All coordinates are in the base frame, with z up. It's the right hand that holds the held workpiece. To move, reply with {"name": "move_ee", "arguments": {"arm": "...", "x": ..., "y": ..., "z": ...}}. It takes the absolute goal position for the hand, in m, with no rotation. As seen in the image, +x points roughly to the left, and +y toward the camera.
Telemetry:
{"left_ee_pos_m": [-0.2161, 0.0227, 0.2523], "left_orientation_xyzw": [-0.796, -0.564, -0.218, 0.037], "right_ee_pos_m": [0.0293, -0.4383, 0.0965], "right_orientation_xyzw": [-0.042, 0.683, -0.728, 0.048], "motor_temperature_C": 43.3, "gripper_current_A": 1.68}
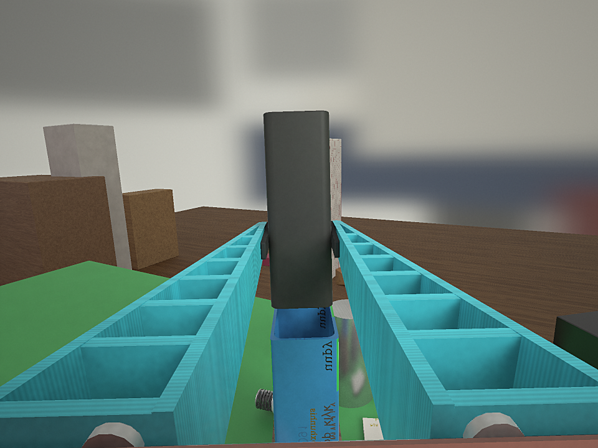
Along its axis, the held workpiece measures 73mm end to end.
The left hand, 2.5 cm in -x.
{"name": "move_ee", "arguments": {"arm": "left", "x": -0.2411, "y": 0.0227, "z": 0.2523}}
